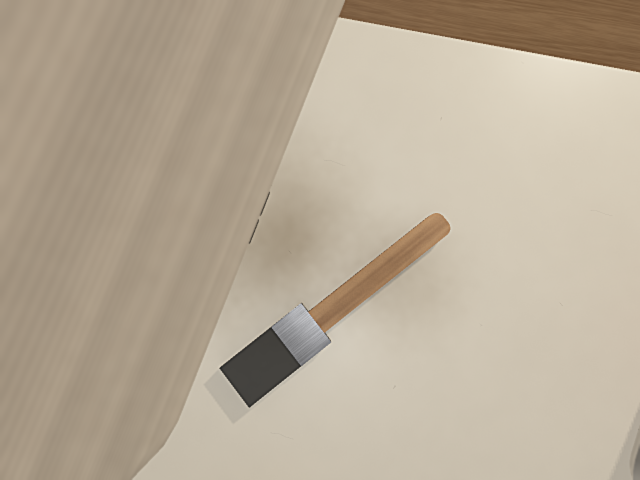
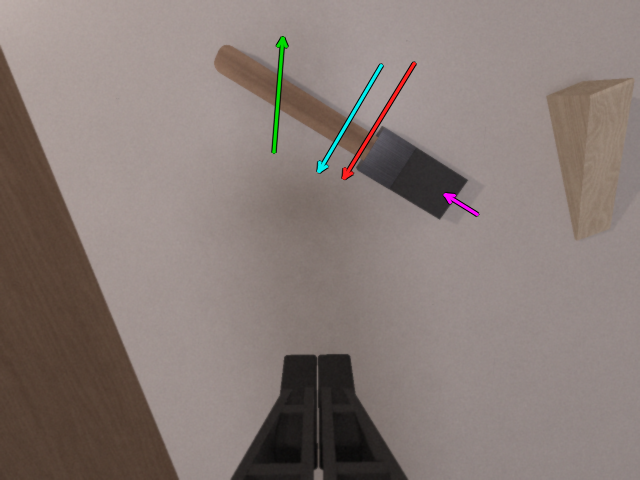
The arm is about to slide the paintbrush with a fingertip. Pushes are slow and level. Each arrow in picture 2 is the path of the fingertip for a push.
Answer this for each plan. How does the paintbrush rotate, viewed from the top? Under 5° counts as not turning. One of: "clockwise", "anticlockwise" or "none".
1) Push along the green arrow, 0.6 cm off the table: clockwise
